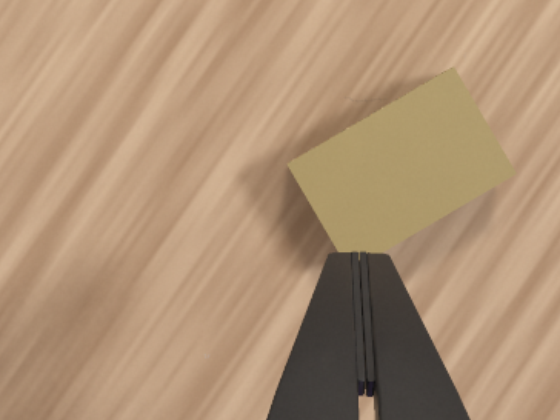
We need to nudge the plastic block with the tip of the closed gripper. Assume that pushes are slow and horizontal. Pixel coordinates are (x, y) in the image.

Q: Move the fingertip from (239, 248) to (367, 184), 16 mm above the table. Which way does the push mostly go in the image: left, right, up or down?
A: right

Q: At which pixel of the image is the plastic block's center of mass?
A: (397, 167)

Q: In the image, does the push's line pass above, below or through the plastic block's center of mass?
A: Through it

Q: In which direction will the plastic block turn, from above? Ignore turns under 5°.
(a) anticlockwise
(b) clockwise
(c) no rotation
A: c
